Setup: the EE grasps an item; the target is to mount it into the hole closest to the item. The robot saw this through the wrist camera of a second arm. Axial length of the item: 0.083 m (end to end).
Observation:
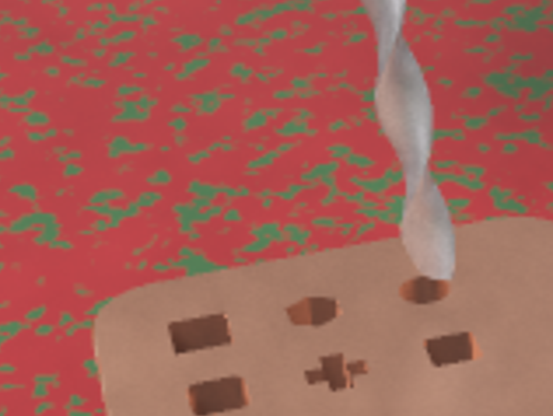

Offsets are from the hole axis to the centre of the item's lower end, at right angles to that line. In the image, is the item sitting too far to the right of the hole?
Yes

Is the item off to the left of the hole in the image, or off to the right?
It's off to the right.

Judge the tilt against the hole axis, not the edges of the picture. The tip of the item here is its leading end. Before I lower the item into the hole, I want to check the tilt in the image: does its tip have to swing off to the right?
No

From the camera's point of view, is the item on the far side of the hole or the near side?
The near side
